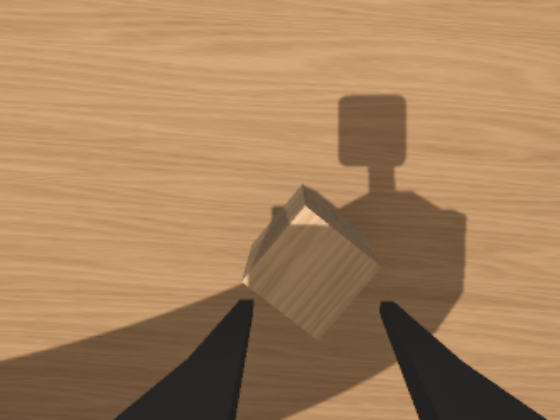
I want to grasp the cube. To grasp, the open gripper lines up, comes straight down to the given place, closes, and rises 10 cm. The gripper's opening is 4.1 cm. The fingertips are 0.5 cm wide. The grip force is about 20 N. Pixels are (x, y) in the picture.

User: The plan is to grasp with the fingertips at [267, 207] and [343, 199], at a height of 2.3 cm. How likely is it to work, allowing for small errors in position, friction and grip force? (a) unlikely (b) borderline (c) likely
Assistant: a
